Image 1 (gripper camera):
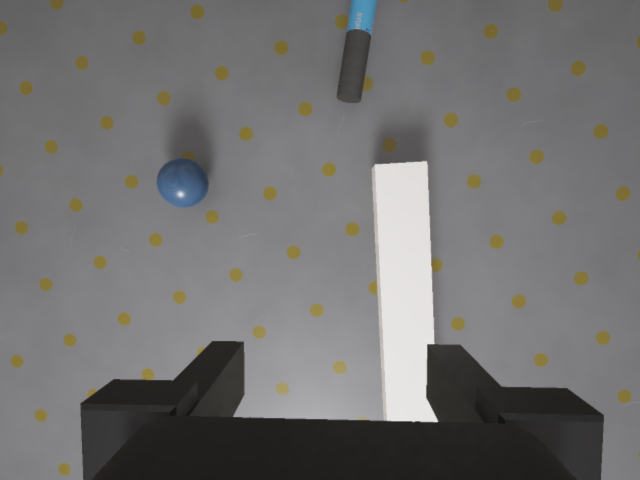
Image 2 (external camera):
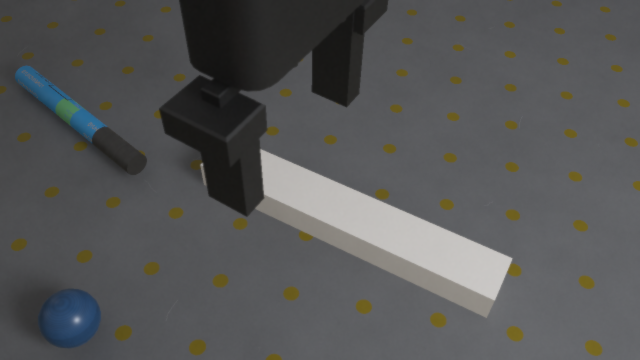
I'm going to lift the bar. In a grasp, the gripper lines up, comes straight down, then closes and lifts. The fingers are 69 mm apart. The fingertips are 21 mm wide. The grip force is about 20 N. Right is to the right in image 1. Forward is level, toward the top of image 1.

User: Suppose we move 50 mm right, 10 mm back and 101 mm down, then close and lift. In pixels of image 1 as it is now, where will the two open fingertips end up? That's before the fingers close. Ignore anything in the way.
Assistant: [358, 319] and [464, 320]

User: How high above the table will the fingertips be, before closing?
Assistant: 12 mm

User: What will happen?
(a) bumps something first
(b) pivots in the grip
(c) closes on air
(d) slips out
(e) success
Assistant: e
